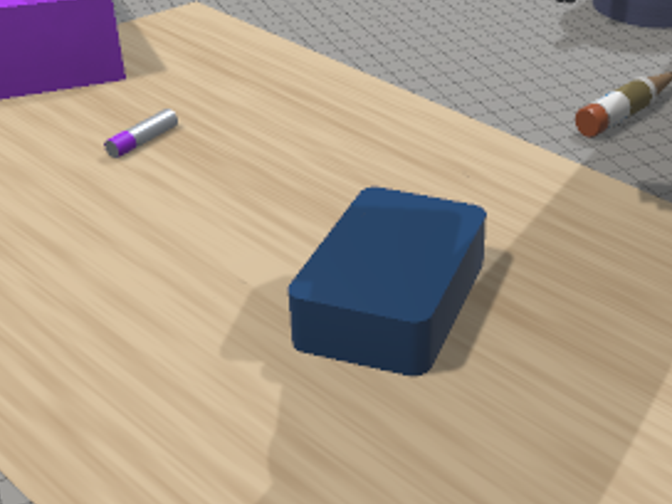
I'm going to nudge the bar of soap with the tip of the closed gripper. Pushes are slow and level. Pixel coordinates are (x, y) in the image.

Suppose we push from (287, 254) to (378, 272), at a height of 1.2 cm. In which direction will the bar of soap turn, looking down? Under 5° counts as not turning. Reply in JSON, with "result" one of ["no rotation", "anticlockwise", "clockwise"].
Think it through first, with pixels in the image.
In the image, it goes mostly right.
The center of mass is at (393, 274).
The push's line passes through the center of mass.
Pushing right, through the center of mass, slides it with almost no turn.
Answer: {"result": "no rotation"}
